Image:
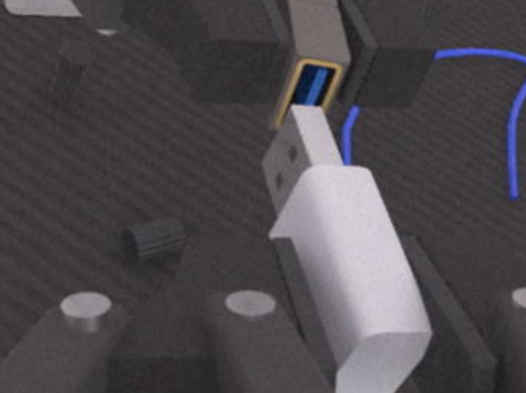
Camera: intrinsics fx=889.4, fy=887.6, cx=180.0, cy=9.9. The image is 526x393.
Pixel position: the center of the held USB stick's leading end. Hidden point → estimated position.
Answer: (290, 135)
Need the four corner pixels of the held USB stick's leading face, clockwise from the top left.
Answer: (290, 103), (321, 105), (290, 165), (260, 163)
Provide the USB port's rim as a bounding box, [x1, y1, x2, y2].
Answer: [279, 62, 337, 130]
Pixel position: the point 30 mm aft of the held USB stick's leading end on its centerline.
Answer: (360, 341)
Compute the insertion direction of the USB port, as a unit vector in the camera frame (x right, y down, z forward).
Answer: [0.00, -0.59, 0.81]
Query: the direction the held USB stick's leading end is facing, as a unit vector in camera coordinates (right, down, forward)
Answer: [-0.16, -0.64, 0.75]
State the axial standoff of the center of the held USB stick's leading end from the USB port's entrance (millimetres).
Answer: 11.4 mm
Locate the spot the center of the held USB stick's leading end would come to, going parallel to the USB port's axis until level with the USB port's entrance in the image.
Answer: (282, 80)
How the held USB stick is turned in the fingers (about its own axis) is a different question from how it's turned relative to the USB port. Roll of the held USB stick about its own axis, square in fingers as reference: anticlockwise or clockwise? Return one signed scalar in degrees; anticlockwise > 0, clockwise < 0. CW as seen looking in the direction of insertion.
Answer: -14.6
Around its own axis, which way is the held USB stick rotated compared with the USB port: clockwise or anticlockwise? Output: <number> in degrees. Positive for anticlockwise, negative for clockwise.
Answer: -3.2
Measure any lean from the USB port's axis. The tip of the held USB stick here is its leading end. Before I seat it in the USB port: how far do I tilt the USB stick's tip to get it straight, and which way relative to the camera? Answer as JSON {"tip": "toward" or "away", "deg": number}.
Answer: {"tip": "away", "deg": 6.5}
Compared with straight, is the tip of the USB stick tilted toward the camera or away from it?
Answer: The tip is tilted 6.5° toward the camera.
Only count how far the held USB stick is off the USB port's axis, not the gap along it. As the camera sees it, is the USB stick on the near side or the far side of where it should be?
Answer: the near side
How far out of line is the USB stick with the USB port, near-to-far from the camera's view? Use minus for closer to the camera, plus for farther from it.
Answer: -4.0 mm
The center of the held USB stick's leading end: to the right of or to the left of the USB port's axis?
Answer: left
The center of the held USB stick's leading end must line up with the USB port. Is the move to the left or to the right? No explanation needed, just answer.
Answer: right
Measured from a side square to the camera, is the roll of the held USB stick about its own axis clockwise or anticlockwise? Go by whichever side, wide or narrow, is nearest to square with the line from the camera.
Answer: clockwise
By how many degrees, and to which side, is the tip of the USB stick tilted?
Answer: 8.4° to the left
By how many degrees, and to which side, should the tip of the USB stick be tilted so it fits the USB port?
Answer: 8.4° to the right
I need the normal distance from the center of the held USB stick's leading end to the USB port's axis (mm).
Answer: 5.1 mm
